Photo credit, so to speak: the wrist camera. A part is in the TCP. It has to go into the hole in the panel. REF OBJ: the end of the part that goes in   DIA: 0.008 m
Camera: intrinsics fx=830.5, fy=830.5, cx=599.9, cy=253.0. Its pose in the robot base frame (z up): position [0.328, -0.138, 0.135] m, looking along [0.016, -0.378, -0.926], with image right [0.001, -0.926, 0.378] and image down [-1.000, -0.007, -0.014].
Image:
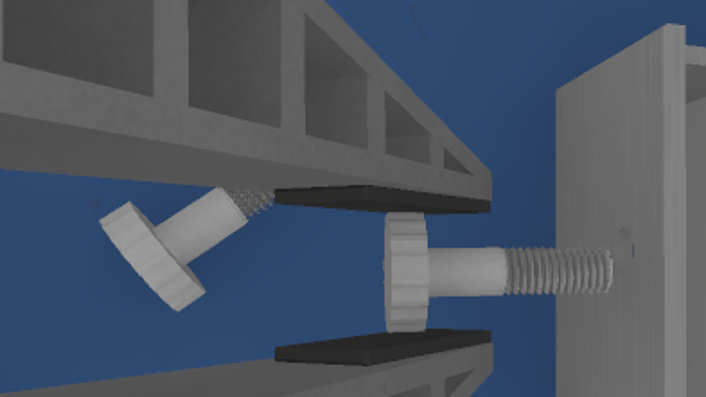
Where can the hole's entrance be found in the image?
(624, 251)

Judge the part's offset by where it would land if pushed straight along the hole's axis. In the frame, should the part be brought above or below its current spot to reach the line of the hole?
Above

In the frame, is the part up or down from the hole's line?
It's down from the line in the frame.

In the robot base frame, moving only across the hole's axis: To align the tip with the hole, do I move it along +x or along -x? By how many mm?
3.2 mm +x

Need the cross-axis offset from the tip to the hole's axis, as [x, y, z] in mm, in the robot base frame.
[3.2, 0.0, -1.6]

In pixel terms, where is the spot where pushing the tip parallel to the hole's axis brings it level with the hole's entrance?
(628, 270)

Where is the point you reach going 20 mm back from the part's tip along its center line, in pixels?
(487, 271)

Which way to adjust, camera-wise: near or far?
Far.

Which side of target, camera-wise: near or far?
Near.

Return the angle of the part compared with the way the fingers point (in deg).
51

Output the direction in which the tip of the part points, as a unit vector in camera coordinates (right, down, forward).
[0.95, -0.01, 0.31]

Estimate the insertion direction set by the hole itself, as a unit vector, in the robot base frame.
[0.00, -1.00, 0.00]

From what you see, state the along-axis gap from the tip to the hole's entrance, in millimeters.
4.0

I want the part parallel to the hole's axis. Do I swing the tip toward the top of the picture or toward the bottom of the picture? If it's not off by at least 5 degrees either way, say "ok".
ok

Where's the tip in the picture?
(606, 270)

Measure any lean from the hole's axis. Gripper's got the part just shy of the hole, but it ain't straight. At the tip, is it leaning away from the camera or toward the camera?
Toward

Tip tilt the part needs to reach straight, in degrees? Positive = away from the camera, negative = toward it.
+4°

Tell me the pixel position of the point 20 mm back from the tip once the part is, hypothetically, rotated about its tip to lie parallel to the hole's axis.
(489, 270)

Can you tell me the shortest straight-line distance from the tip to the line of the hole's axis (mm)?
3.6
